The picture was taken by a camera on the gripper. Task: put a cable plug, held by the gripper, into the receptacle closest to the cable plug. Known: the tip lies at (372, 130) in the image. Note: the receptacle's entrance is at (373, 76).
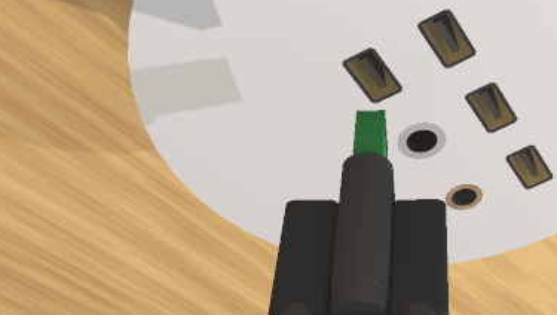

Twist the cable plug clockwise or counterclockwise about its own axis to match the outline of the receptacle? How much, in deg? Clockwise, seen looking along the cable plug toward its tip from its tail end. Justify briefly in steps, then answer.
Across its tip, its midline runs from (358, 130) to (386, 130)
Matched to the receptacle, that would run from (360, 134) to (384, 126)
So it's rolled about 26° clockwise
=> 26° counterclockwise
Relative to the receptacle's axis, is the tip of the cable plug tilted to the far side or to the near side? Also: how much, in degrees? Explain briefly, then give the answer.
If it were straight, the cable plug would be seen about 43° from end-on
It's seen about 48° from end-on
Its tail end leans 48 - 43 = 5° to the far side, so its tip points to the near side
=> 5° to the near side
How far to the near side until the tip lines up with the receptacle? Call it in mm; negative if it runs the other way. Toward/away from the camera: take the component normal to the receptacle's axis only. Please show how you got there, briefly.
Tip at (372, 130), receptacle at (373, 76)
Gap along the axis ≈ 19.5 mm
Pushed straight in, it lands at (364, 63)
Its miss has a component of 13.6 px to the near side
Scale that way ≈ 3.88 px/mm
Offset = 13.6 / 3.88 = 3.5 mm
=> -3.5
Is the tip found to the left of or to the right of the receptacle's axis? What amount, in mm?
1.4 mm left
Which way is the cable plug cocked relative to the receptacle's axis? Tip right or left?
right
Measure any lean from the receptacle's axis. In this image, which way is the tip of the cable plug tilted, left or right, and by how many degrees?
Right, 8 degrees
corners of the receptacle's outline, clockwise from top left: (346, 63), (370, 50), (398, 88), (375, 100)
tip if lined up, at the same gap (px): (382, 143)
